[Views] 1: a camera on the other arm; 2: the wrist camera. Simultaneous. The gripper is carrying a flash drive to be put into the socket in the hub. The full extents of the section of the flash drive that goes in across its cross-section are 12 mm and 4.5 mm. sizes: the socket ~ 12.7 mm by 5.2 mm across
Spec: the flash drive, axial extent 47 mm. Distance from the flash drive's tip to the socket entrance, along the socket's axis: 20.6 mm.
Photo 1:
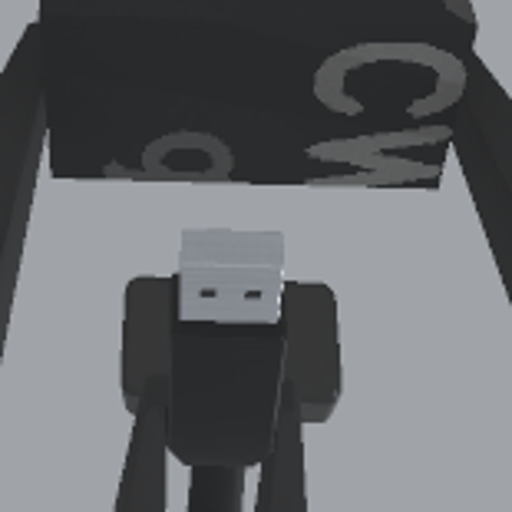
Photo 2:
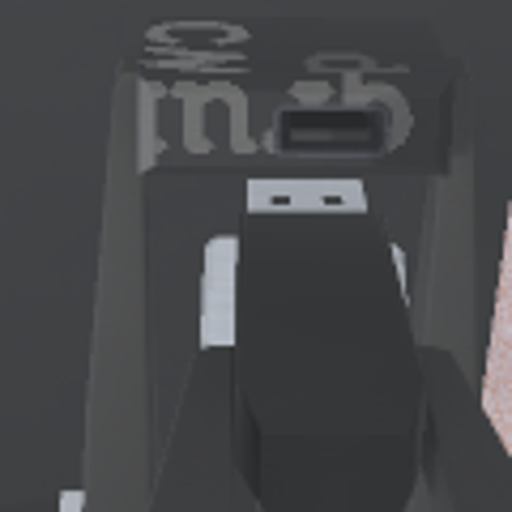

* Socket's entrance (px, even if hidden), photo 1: (200, 137)
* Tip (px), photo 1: (232, 247)
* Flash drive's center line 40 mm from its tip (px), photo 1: (219, 416)
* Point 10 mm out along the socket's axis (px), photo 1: (197, 195)
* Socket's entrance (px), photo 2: (331, 130)
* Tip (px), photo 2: (303, 197)
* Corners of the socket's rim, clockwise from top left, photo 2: (279, 110), (384, 111), (382, 151), (278, 150)
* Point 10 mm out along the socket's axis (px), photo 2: (337, 163)
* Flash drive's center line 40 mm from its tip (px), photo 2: (328, 416)
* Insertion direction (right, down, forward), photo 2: [-0.01, -0.24, 0.97]
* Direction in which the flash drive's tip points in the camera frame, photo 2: [-0.01, -0.24, 0.97]
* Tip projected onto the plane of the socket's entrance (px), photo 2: (295, 126)
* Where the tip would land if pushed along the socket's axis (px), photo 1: (241, 134)
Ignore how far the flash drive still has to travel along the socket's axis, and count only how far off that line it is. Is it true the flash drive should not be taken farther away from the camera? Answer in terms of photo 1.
Yes
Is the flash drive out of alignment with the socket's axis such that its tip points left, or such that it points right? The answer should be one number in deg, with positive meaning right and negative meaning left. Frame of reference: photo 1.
0
